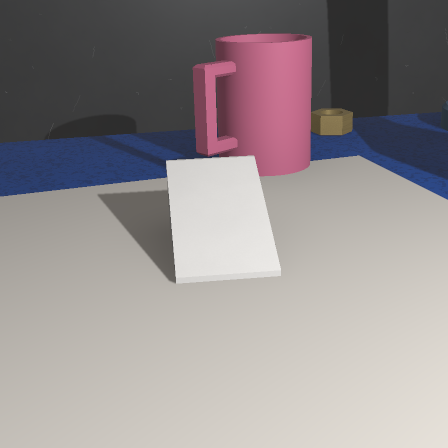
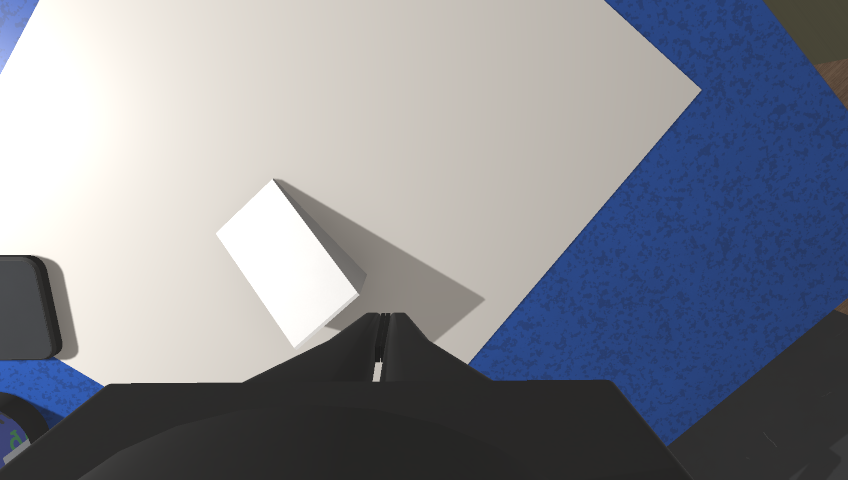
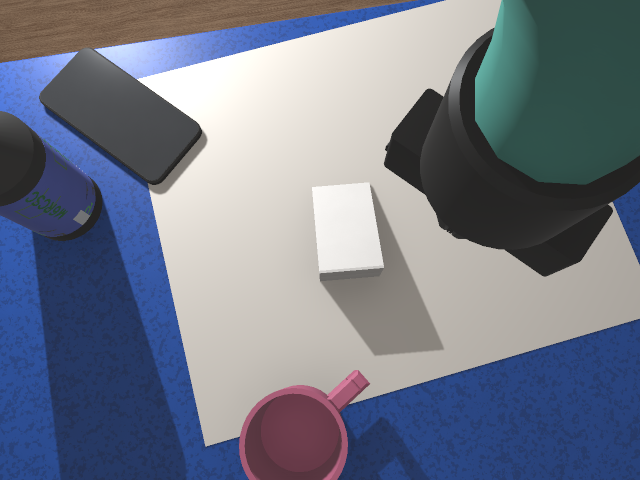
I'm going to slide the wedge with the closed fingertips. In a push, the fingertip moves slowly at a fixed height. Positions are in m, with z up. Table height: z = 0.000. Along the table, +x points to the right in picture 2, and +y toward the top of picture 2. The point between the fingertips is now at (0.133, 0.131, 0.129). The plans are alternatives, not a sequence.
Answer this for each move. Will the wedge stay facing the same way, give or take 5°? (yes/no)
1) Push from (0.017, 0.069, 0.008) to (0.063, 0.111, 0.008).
no
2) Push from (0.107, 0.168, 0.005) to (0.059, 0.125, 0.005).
no
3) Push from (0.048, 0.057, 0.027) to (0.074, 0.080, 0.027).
no
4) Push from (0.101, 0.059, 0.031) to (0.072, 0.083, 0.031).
no
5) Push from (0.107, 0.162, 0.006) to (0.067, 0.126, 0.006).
no
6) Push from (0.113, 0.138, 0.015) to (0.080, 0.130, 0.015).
no
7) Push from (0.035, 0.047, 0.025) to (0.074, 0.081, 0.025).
no
